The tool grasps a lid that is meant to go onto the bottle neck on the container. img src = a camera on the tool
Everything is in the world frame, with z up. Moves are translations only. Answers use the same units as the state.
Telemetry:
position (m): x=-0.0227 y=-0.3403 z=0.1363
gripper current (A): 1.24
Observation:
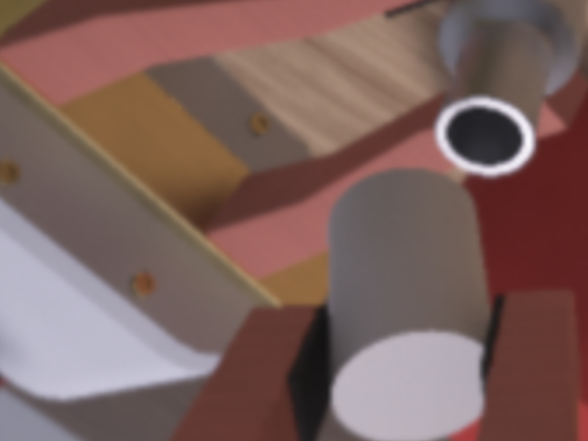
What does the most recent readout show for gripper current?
1.24 A
